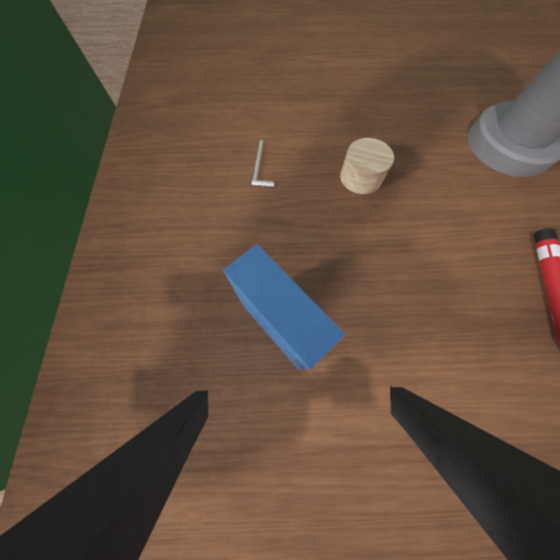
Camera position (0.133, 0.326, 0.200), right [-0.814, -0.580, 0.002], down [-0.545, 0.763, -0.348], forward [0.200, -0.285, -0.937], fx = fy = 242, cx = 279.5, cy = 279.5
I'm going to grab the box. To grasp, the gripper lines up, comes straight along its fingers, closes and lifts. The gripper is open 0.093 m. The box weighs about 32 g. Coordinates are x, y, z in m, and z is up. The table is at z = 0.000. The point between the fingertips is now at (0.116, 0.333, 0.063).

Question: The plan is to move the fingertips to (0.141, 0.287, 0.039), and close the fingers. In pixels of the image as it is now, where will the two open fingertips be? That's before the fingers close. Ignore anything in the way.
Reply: (235, 313) and (371, 311)

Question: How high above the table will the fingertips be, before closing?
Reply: 0.039 m

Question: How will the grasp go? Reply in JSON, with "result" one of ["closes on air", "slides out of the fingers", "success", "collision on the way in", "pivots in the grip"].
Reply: {"result": "success"}

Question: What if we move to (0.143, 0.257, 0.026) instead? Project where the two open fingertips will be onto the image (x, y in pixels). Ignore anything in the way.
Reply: (260, 283) and (381, 282)

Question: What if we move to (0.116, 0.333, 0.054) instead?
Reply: (213, 401) and (382, 397)
